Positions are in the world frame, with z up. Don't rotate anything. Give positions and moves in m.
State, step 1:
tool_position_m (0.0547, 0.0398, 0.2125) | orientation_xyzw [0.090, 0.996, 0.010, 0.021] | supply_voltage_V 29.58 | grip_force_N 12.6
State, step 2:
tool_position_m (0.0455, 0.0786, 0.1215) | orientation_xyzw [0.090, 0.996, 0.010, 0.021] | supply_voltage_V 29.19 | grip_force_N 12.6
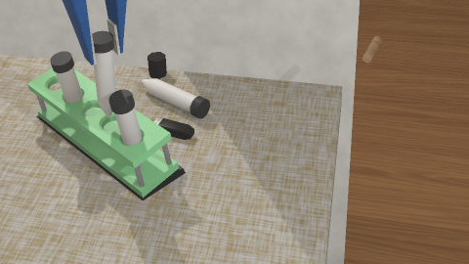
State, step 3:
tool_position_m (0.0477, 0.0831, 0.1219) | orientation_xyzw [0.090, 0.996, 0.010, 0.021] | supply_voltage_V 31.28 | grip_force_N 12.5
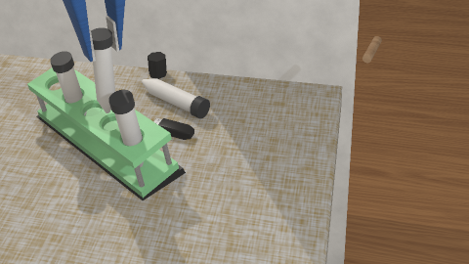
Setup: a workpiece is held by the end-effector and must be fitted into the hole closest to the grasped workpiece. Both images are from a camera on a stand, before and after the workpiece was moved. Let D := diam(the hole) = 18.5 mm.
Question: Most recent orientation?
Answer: [0.090, 0.996, 0.010, 0.021]
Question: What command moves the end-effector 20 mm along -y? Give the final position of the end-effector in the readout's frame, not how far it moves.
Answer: (0.0477, 0.0631, 0.1219)
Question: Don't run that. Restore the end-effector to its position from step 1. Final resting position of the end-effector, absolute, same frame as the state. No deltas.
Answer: (0.0547, 0.0398, 0.2125)
